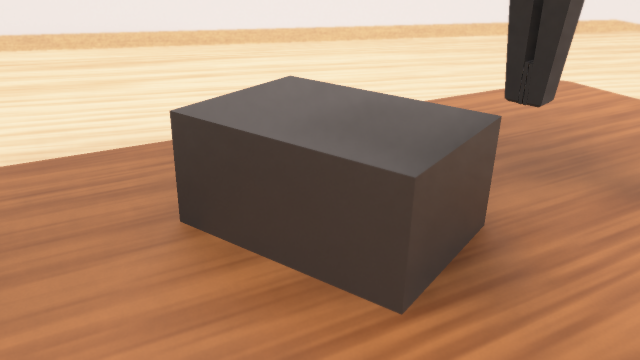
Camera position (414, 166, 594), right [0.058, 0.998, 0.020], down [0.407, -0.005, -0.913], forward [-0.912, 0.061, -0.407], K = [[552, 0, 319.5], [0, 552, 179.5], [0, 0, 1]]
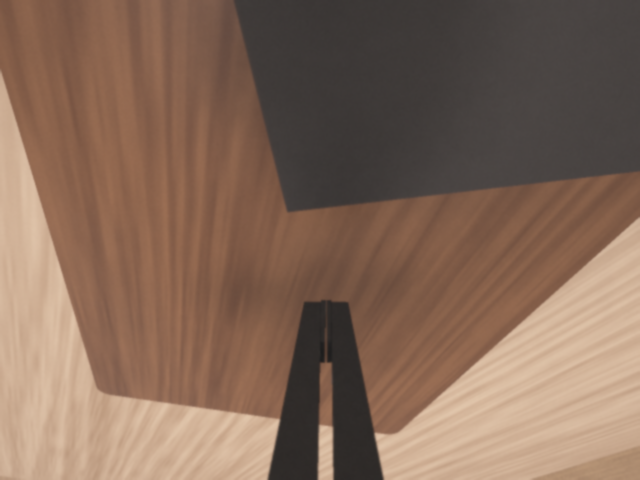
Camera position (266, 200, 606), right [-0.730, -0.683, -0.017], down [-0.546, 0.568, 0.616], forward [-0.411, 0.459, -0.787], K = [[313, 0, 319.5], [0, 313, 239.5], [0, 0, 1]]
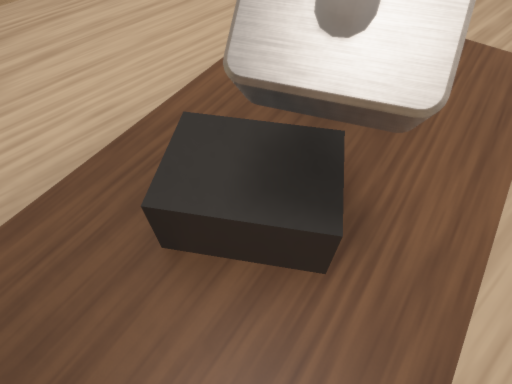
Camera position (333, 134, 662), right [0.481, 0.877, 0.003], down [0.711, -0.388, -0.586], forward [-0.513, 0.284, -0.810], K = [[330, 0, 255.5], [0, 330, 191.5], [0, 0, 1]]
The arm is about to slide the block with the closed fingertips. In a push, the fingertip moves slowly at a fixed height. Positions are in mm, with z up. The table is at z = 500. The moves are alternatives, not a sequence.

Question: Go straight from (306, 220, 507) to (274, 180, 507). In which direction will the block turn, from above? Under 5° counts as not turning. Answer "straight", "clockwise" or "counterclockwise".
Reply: clockwise

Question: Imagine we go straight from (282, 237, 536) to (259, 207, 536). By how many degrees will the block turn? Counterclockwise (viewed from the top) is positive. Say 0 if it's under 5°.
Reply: 0

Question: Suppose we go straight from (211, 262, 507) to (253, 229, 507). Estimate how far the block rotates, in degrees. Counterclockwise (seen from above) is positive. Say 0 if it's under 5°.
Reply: -15
